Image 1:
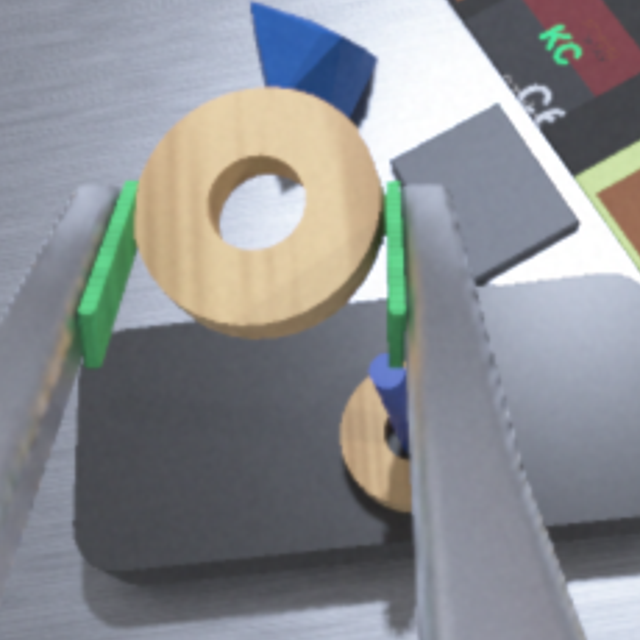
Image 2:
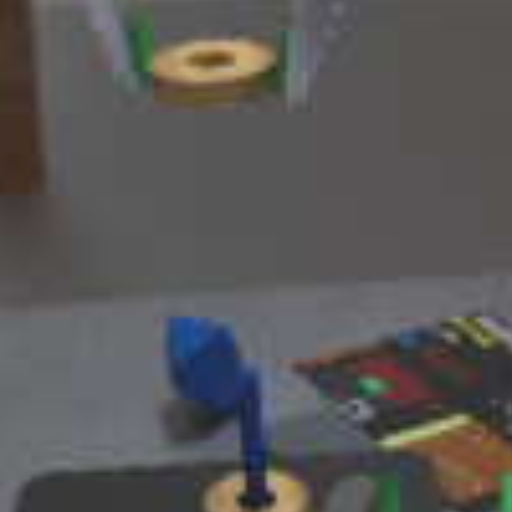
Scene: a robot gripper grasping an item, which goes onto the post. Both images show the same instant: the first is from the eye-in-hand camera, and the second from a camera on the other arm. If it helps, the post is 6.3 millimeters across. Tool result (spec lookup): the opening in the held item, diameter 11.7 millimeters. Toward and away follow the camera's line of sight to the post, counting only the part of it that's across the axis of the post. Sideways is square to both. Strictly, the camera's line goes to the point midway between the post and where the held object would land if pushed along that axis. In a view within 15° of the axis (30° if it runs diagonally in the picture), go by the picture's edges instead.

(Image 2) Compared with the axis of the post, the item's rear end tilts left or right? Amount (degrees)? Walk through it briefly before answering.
Leading end at (212,86)
10 mm back along its center line: (210,46)
If it were straight, that would be at (211,45)
The difference has a component of 0.3 px left
At about 4.28 px/mm, that's 0.3 / 4.28 = 0.1 mm
Its rear end leans asin(0.1 / 10) = 1° that way, so its leading end points right
Answer: 1 degree left

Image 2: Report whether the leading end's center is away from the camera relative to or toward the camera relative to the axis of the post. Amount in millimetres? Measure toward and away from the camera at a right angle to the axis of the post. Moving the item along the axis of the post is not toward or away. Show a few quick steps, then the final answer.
Image 2: leading end at (212,86), post at (247,372)
Image 1: leading end at (267,220), post at (387,370)
Let g be the gap along the axis, d the offset away from image 2's camera, and s the offset to the right in image 2
s ≈ -5.1 mm
In image 2 it looks 67.5 mm out along the axis: 0.88 g + 0.48 d = 67.5
In image 1 it looks 22.1 mm out along the axis: 0.32 g + 0.91 d - 0.26 s = 22.1
Solving: g = 79.5 mm, d = -5.1 mm
Answer: 5.1 mm toward
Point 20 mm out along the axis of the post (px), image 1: (371,333)
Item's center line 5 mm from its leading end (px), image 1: (258,206)
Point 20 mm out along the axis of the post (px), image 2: (243,304)
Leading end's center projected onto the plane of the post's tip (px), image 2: (228,383)
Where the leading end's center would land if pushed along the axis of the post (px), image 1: (360,404)
